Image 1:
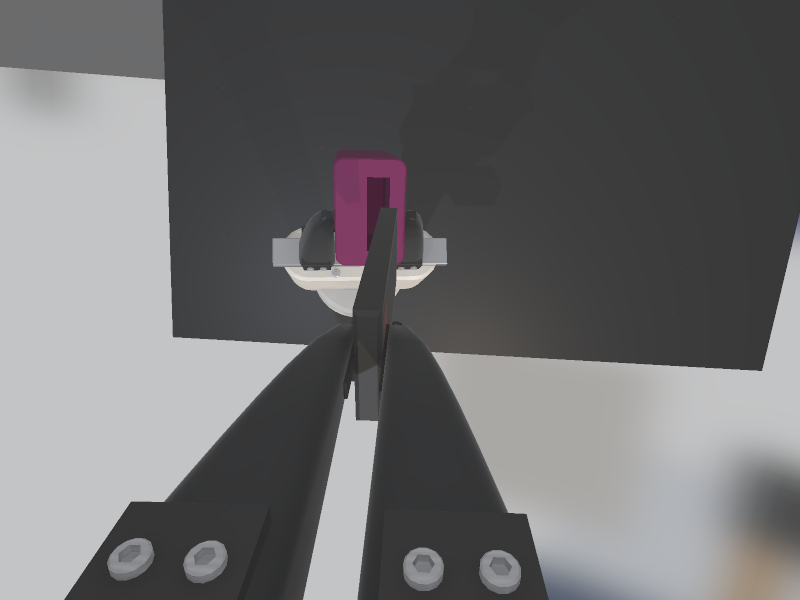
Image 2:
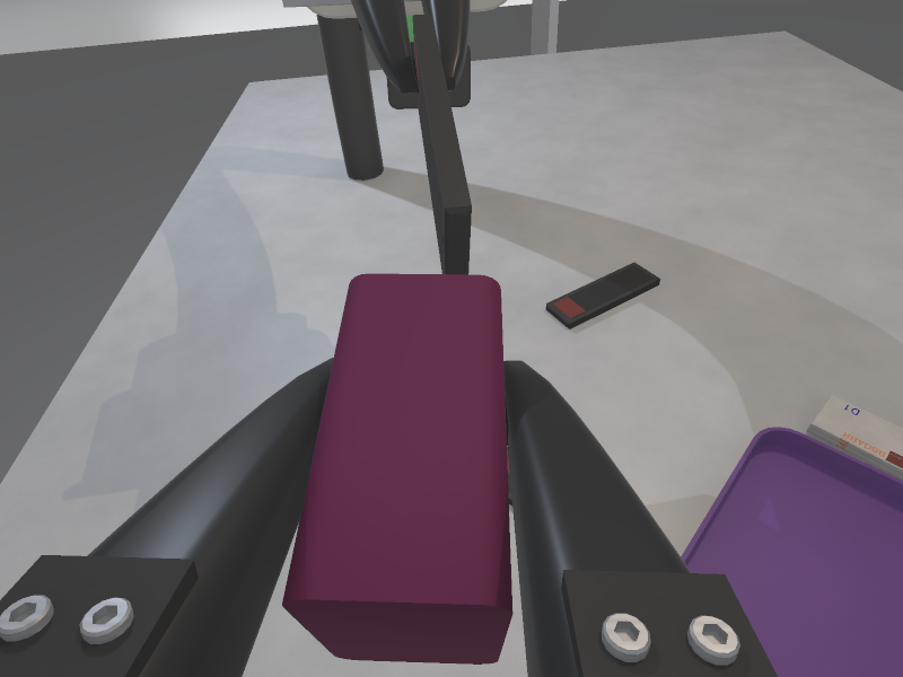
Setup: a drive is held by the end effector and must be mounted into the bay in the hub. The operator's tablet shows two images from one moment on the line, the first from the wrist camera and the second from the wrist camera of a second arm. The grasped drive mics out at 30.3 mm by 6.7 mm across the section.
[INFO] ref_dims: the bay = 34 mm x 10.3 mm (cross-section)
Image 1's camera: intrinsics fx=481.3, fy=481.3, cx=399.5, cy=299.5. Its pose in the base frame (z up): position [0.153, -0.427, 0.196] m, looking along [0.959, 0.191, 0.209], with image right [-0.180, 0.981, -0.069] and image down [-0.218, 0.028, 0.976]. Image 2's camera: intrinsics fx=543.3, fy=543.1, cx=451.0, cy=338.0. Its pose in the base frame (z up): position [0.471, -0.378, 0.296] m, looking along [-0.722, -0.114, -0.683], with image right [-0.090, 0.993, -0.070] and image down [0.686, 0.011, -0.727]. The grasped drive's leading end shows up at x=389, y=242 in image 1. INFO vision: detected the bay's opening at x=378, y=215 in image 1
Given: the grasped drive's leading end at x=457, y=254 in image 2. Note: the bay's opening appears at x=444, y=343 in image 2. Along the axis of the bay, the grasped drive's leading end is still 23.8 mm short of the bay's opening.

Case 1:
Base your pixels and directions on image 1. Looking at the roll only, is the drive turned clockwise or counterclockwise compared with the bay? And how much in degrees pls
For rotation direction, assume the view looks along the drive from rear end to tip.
1 degree counterclockwise
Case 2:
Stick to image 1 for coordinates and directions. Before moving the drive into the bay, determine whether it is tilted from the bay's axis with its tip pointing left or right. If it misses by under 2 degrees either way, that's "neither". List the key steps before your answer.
Tip at x=389, y=242
50 mm back along its center line: x=381, y=288
If it were straight, that would be at x=404, y=279
The difference has a component of 23.0 px left
At about 3.06 px/mm, that's 23.0 / 3.06 = 7.5 mm
Its rear end leans asin(7.5 / 50) = 9° that way, so its tip points right
So: right
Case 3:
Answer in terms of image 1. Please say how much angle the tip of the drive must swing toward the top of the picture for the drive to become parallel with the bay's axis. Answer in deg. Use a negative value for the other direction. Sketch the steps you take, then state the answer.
Tip at x=389, y=242
50 mm back along its center line: x=381, y=288
If it were straight, that would be at x=404, y=279
The difference has a component of 9.4 px toward the bottom of the picture
At about 2.92 px/mm, that's 9.4 / 2.92 = 3.2 mm
Its rear end leans asin(3.2 / 50) = 4° that way, so its tip points toward the top of the picture
So: -4
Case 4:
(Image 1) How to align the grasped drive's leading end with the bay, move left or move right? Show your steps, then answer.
Tip at x=389, y=242, bay at x=378, y=215
Gap along the axis ≈ 23.8 mm
Pushed straight in, it lands at x=383, y=230
Its miss has a component of 5.5 px right
Scale that way ≈ 2.15 px/mm
Offset = 5.5 / 2.15 = 2.6 mm
So: left
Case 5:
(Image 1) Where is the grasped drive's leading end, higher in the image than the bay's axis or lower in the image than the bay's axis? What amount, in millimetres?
7.4 mm lower
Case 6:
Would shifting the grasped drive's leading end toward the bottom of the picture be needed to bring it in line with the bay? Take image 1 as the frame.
no
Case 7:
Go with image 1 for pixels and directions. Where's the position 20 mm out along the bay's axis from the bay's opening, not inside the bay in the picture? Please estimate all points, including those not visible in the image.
x=382, y=223
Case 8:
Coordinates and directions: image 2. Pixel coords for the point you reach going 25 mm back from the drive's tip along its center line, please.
x=446, y=191
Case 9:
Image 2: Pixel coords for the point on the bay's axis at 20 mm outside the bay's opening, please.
x=447, y=285
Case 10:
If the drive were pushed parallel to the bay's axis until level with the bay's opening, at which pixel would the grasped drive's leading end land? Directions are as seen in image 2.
x=455, y=324
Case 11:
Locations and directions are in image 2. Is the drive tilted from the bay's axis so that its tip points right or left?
right
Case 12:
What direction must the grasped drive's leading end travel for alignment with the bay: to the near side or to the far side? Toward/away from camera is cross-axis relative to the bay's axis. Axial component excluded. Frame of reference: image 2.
far side
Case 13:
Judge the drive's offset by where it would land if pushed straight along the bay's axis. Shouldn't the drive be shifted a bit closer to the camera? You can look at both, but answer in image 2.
No
